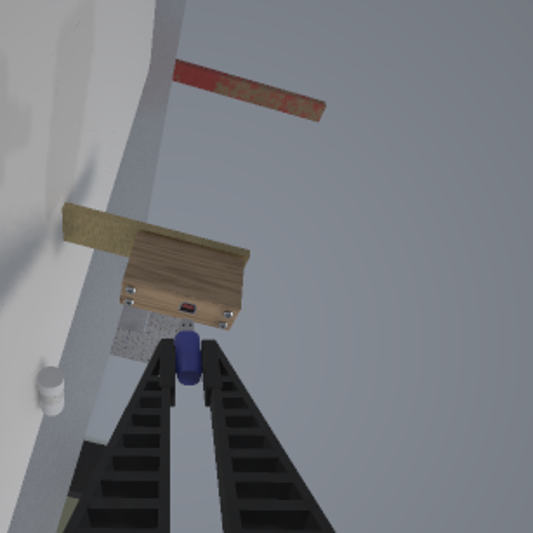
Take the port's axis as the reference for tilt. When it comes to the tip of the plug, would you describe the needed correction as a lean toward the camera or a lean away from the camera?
Toward

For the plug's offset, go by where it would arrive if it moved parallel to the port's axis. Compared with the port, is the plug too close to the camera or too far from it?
Too close

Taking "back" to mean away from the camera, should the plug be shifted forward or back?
back

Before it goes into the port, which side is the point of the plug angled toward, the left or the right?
It's angled toward the left.

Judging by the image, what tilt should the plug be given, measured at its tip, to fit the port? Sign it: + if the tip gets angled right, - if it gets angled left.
7°

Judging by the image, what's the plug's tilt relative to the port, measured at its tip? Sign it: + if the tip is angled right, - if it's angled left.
-7°
